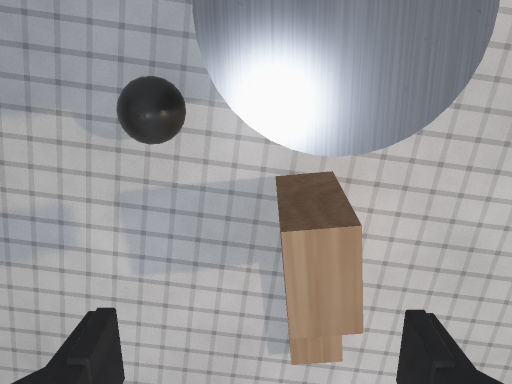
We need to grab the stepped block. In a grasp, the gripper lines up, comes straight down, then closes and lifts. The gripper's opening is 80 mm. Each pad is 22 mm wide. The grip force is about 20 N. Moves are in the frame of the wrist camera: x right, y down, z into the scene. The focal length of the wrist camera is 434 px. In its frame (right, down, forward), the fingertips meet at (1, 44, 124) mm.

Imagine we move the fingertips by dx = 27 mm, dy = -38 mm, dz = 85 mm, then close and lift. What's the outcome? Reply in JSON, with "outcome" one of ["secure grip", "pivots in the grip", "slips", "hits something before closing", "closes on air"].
{"outcome": "secure grip"}

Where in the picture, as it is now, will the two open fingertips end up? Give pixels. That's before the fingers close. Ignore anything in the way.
(232, 203) and (398, 204)
